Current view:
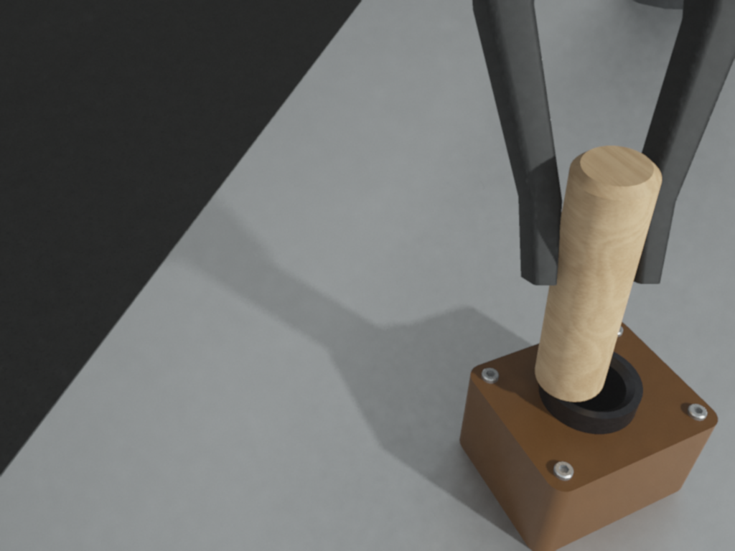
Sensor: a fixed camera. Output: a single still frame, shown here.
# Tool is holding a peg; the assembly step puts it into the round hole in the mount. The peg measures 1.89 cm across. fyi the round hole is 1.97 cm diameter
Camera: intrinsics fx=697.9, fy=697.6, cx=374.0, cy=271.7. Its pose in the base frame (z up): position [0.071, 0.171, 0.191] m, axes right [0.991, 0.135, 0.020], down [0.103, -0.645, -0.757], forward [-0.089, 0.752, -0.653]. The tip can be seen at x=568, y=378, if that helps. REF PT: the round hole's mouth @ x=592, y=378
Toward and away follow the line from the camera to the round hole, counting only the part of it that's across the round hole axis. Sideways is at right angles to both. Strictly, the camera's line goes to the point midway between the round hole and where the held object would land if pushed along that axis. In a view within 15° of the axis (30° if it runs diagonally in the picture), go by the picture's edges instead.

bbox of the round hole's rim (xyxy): [557, 353, 628, 406]
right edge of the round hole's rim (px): x=627, y=390
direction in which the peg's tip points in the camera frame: [0.05, 0.72, 0.69]
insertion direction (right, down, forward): [-0.02, 0.76, 0.65]
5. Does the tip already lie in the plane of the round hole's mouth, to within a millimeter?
yes
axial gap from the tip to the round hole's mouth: 1 mm
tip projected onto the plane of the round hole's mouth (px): x=567, y=380
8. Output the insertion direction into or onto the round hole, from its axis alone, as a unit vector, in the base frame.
[0.00, 0.00, -1.00]
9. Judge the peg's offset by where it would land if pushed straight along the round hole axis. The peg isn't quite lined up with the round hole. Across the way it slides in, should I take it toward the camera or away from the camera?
away
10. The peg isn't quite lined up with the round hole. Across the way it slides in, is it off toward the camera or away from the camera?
toward
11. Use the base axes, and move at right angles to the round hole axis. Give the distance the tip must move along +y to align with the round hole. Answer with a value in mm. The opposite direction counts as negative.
+2
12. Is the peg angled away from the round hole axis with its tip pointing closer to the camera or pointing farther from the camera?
farther
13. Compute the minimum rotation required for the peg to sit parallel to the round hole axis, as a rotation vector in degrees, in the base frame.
[-3, 4, 0]
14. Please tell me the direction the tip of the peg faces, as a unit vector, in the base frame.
[0.06, 0.06, -1.00]
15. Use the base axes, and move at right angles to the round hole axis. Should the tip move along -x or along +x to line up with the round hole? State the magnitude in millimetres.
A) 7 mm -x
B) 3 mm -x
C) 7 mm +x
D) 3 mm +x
C
